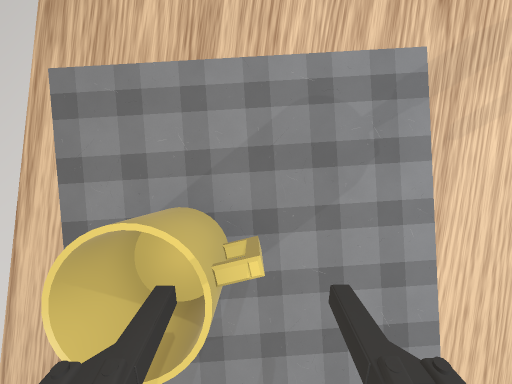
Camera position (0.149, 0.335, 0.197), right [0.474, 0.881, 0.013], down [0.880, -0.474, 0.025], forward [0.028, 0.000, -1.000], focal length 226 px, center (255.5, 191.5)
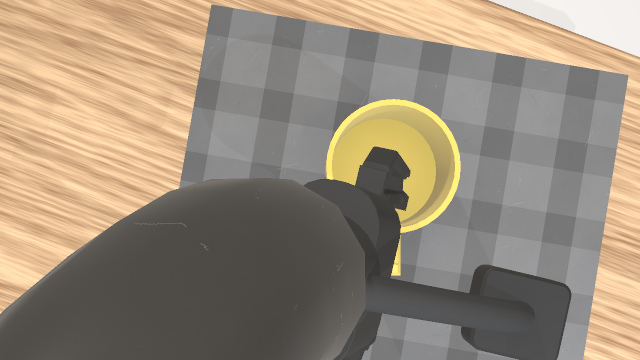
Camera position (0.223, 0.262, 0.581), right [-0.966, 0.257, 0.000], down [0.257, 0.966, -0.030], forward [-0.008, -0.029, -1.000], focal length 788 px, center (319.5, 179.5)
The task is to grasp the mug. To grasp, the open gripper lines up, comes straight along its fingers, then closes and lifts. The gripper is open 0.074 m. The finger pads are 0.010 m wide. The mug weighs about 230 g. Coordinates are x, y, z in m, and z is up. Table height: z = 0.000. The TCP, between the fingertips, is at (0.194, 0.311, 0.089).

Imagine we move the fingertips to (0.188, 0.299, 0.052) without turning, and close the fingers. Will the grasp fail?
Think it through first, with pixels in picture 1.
Open fingertips: (175, 266) and (289, 265)
Their height above the table: 0.052 m
Way in: clear.
The fingers overlap it by 0.035 m from their tips.
Width at the pads: 0.033 m
Once gripped, the pads press on it about 10° from head-on.
Weight: about 230 g
Center of mass: (173, 268)
The pads can hold that.
Answer: No

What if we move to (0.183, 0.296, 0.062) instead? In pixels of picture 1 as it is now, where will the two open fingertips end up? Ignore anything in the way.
(161, 268) and (283, 267)

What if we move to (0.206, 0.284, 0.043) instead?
(173, 295) and (280, 294)

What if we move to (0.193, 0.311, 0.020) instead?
(205, 251) and (299, 250)

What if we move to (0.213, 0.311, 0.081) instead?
(199, 318) and (340, 317)
